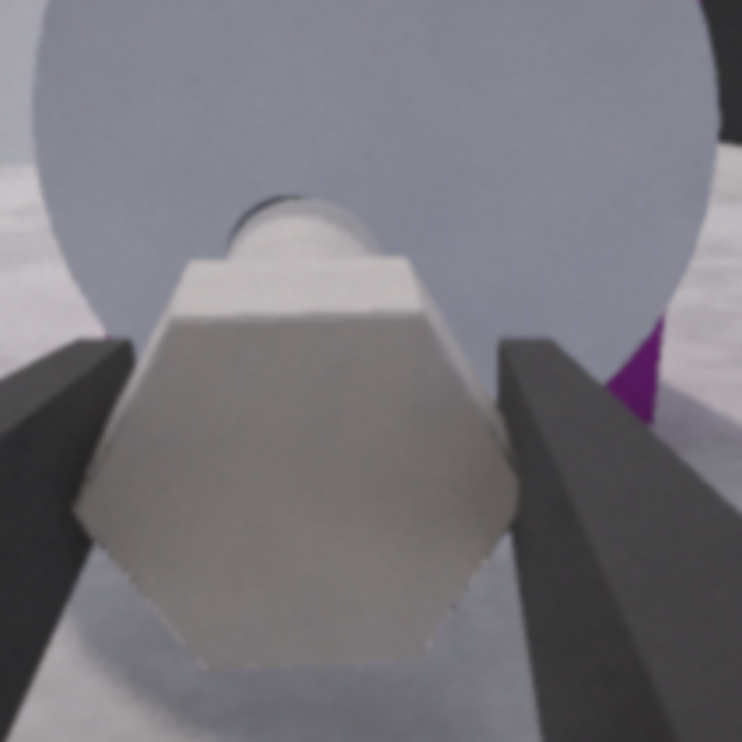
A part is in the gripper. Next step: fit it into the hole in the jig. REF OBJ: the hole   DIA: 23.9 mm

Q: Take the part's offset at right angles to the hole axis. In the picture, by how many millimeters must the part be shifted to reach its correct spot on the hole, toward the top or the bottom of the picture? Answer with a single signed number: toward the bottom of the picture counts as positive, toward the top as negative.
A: +6 mm
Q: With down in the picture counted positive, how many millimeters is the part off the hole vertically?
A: -6 mm
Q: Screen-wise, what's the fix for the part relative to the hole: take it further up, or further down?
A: Take it further down on the screen.
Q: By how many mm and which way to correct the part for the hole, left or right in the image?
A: 7 mm left
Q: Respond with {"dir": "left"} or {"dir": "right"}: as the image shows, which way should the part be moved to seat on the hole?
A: {"dir": "left"}
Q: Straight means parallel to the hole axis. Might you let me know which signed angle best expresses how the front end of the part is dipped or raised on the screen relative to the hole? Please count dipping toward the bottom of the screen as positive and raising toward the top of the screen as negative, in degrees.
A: -4°
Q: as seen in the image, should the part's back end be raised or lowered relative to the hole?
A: it should be raised.
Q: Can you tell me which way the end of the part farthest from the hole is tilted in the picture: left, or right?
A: Right
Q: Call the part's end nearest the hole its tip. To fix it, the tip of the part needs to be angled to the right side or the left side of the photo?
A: It needs to be angled to the right side.
